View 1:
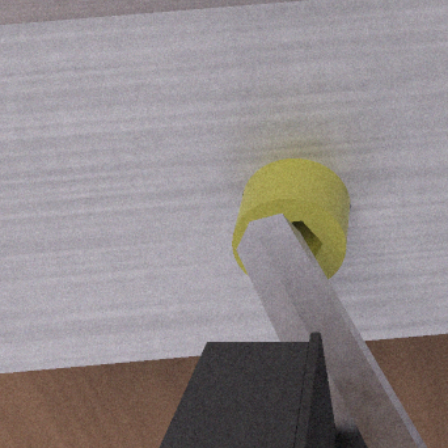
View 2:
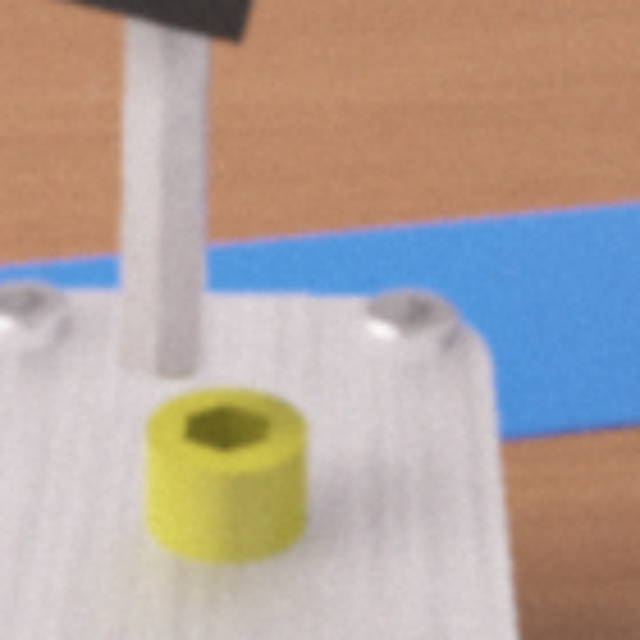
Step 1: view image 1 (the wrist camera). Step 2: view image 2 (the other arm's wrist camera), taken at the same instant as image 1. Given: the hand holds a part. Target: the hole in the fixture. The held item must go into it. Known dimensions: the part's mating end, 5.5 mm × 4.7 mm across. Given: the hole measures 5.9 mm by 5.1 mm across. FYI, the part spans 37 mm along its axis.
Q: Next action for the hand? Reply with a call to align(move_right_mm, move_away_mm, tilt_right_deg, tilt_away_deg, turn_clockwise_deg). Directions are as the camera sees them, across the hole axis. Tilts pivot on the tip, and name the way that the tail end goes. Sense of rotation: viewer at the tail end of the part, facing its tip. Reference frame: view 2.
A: align(4.0, 0.7, -1, -23, -3)

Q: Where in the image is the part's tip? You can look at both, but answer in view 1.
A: (267, 239)

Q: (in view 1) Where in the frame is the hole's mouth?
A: (289, 246)

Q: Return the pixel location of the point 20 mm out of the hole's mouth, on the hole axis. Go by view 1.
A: (261, 415)

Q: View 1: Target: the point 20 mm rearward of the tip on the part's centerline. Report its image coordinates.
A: (350, 393)

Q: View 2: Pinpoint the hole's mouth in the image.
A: (226, 428)

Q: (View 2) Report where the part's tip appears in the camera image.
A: (161, 374)

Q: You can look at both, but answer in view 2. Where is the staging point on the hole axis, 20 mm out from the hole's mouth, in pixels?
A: (228, 130)

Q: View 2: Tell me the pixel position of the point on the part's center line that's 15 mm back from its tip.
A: (166, 123)

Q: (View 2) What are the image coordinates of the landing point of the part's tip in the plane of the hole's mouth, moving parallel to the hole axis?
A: (161, 433)

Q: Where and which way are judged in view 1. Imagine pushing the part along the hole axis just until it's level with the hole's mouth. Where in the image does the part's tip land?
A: (273, 210)

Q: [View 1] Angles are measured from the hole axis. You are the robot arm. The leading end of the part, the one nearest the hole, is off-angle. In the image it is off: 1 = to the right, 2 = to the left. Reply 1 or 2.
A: 2
